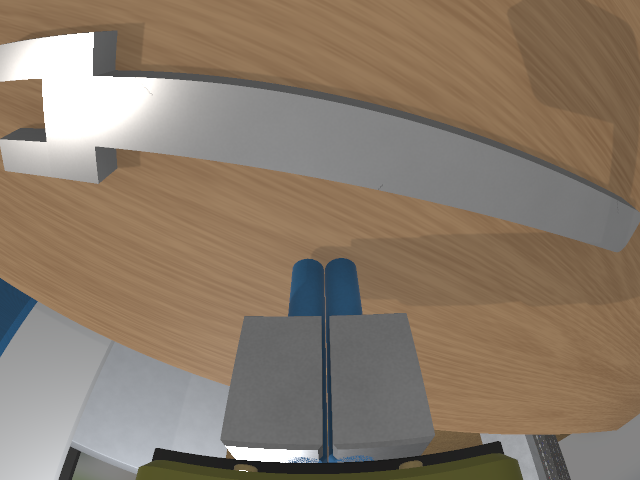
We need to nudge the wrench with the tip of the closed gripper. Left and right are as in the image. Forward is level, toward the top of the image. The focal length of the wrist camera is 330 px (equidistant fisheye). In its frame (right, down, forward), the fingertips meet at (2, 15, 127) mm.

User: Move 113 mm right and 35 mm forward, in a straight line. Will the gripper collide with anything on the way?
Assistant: Yes.

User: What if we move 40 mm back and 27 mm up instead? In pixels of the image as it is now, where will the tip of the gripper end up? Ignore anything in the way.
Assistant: (324, 392)
